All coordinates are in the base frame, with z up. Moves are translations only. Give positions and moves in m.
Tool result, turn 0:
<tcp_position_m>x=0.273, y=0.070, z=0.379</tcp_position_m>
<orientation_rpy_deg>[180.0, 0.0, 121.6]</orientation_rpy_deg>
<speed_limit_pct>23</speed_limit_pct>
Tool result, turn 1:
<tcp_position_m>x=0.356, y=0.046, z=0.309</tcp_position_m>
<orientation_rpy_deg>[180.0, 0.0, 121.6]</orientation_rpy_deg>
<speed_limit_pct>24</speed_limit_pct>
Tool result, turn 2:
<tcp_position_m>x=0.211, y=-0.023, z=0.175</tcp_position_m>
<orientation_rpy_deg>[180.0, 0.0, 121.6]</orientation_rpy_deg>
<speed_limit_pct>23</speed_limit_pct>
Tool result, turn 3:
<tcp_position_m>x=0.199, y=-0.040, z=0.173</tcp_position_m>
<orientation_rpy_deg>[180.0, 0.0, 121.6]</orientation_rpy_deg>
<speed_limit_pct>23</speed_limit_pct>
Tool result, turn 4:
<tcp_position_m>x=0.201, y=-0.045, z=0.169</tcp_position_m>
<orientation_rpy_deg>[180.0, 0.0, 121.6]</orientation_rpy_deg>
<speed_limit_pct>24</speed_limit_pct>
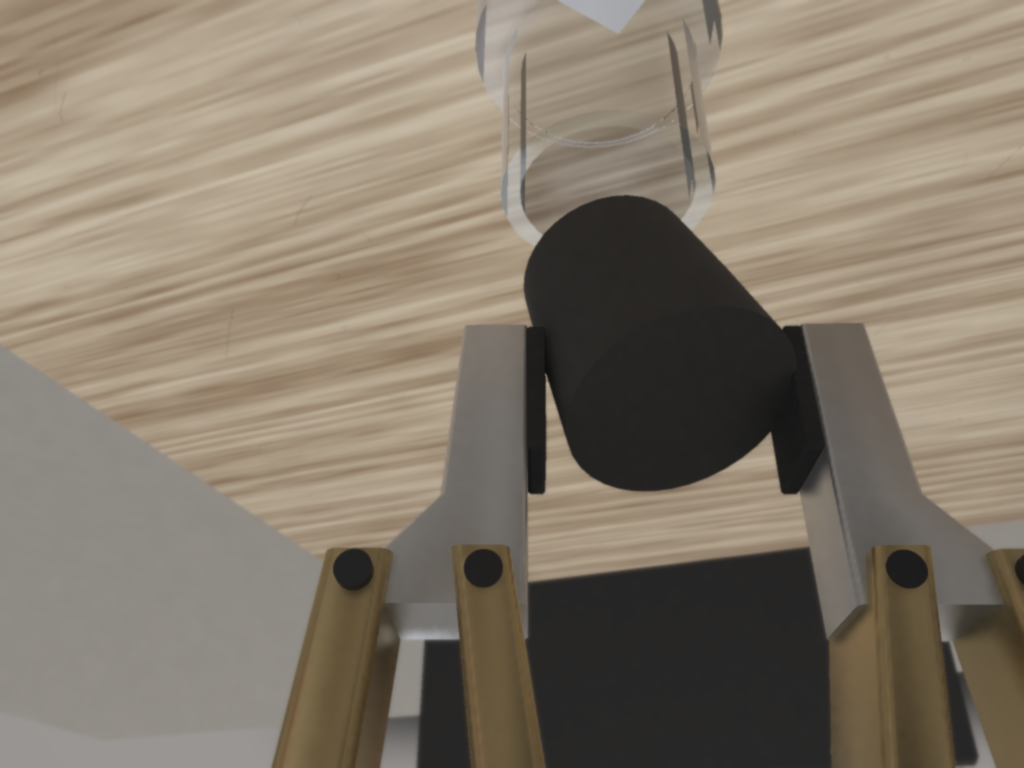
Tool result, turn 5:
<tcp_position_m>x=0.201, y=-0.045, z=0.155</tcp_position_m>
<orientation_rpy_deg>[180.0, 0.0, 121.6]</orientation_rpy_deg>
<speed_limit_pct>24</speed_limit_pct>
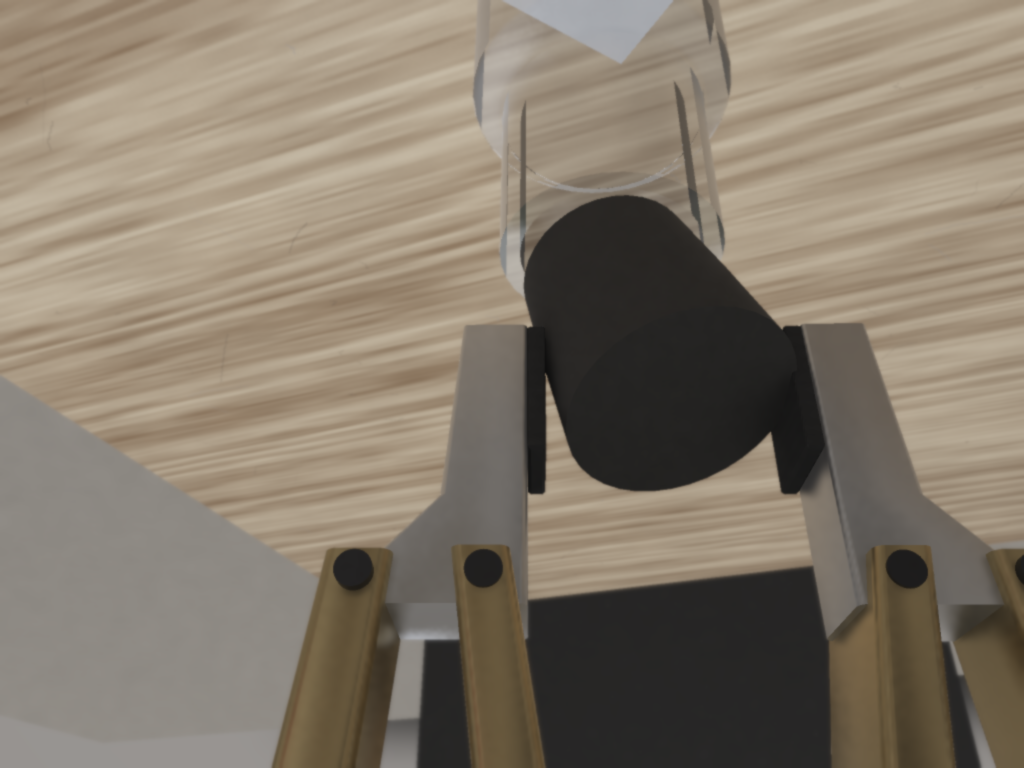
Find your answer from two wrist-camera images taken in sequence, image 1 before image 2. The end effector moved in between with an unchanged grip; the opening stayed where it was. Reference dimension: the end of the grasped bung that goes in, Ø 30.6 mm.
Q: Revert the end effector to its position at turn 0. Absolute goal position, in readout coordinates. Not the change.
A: x=0.273, y=0.070, z=0.379
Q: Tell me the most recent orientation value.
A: [180.0, 0.0, 121.6]
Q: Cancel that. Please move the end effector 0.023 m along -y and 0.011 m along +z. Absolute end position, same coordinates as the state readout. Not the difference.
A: x=0.201, y=-0.068, z=0.166
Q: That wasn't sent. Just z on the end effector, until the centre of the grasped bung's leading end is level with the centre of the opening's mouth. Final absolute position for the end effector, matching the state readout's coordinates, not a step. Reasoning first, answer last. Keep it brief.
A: Now at x=0.201, y=-0.045, z=0.155
Move by x=0.000, y=0.000, z=-0.008
x: 0.201 + 0.000 = 0.201
y: -0.045 + 0.000 = -0.045
z: 0.155 - 0.008 = 0.147
=> x=0.201, y=-0.045, z=0.147
